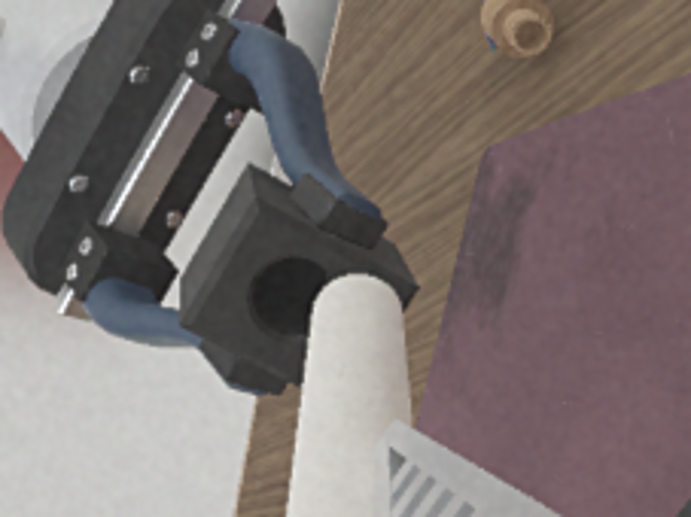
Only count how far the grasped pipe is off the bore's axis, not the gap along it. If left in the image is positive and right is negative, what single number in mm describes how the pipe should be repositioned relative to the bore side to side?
+11.1 mm

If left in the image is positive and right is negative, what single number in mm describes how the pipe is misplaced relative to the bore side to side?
-11.1 mm

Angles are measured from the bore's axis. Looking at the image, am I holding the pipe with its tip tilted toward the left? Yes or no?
No

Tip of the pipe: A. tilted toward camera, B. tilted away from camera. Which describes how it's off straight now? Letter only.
B

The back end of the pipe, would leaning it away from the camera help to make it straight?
Yes

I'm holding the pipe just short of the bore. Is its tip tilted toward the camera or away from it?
Away from the camera.

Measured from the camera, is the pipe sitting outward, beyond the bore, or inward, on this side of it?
Inward

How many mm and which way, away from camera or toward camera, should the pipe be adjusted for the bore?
1.5 mm away from the camera.
